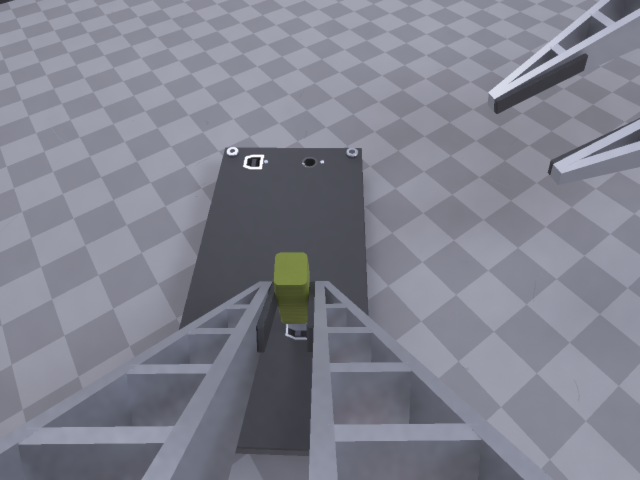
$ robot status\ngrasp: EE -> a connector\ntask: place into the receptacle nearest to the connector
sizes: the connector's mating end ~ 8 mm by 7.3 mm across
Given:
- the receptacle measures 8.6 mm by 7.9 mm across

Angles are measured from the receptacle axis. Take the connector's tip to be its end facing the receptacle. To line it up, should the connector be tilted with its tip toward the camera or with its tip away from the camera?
Tilt it 2° with its tip toward the camera.
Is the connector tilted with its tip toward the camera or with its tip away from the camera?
It's tilted 2° with its tip away from the camera.
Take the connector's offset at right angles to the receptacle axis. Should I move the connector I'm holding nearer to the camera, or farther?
I should move it nearer.
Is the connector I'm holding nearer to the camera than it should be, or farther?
It's farther than it should be.
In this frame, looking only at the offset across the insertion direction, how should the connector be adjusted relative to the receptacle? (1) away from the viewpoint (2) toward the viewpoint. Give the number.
2
